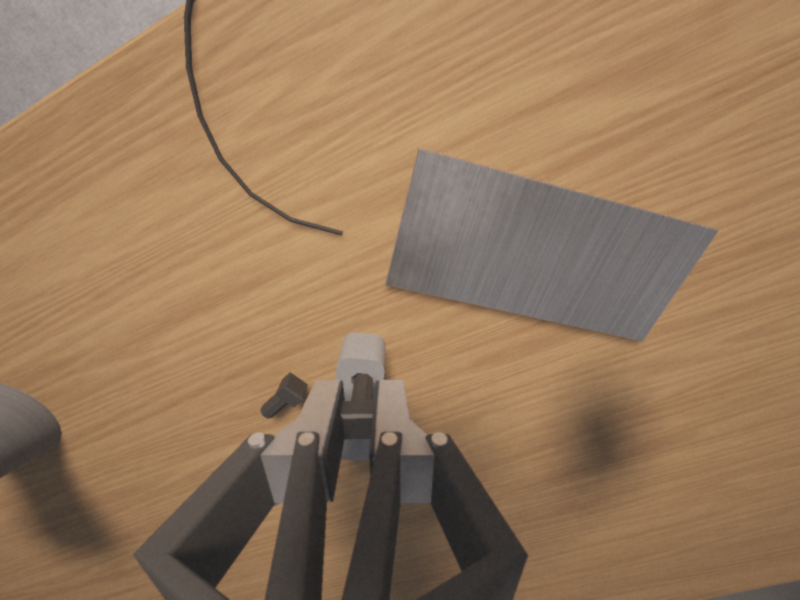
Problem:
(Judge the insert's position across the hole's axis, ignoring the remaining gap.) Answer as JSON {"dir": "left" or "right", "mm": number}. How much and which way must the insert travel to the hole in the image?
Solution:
{"dir": "left", "mm": 1.3}
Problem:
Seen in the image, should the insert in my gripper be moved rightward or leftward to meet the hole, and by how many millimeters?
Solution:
Leftward, 1.3 mm
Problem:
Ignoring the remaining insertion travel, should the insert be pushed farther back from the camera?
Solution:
Yes.
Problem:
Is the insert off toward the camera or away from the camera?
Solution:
toward the camera
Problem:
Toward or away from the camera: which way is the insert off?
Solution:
Toward the camera
